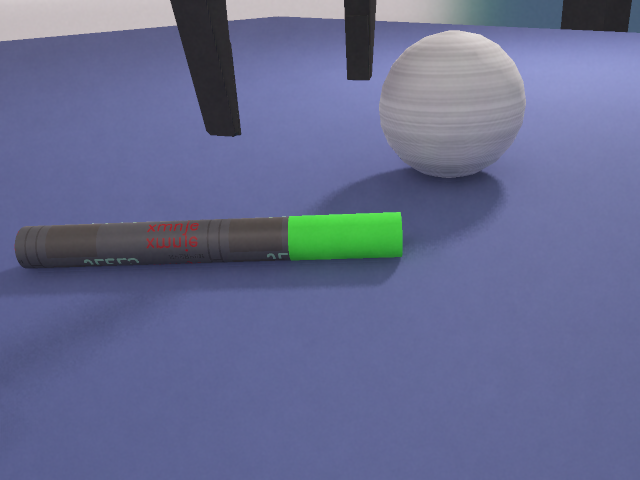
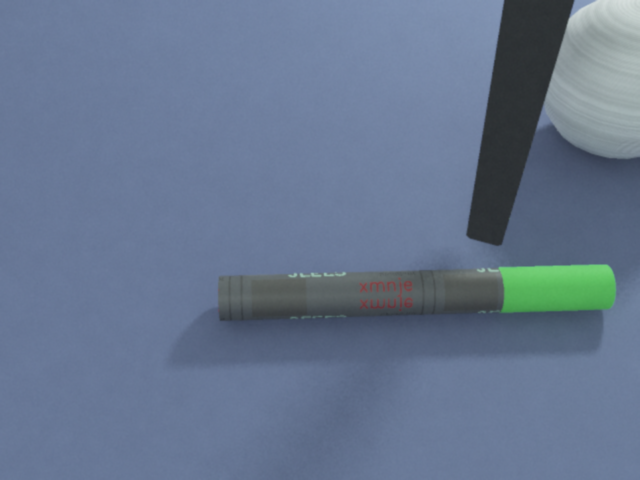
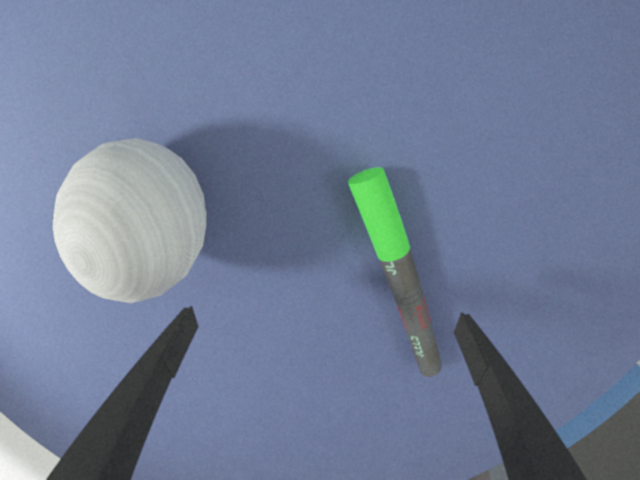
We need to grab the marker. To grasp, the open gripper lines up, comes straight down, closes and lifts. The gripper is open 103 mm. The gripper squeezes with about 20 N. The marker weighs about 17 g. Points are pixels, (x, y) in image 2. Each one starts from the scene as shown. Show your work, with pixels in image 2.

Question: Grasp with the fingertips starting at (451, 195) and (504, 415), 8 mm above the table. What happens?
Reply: Way in: clear.
The fingers overlap it by 8 mm from their tips.
Width at the pads: 15 mm
Once gripped, the pads press on it about 5° from head-on.
Weight: about 17 g
Center of mass: (416, 292), 21 mm horizontally from the middle of where it's gripped
The pads can hold that.
Answer: It's held firmly, and lifts cleanly.

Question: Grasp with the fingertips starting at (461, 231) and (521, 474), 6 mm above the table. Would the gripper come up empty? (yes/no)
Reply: Way in: clear.
The fingers overlap it by 10 mm from their tips.
Width at the pads: 17 mm
Once gripped, the pads press on it head-on.
Weight: about 17 g
Center of mass: (416, 292), 22 mm horizontally from the middle of where it's gripped
The pads can hold that.
Answer: no

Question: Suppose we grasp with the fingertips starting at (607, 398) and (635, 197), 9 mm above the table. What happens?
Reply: Way in: clear.
The fingers overlap it by 7 mm from their tips.
They only catch its edge, so the first finger pushes it aside.
Answer: A finger catches its edge, and pushes it aside.

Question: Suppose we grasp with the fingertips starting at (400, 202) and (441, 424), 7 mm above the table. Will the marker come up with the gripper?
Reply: Way in: clear.
The fingers overlap it by 10 mm from their tips.
Width at the pads: 15 mm
Once gripped, the pads press on it head-on.
Weight: about 17 g
Center of mass: (416, 292), 1 mm horizontally from the middle of where it's gripped
The pads can hold that.
Answer: Yes

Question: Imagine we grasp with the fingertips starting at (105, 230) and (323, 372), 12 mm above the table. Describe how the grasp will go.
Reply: Way in: clear.
The fingers overlap it by 4 mm from their tips.
They meet a corner or a slope.
That's too steep for friction to hold.
Answer: It slips out as the fingers close.
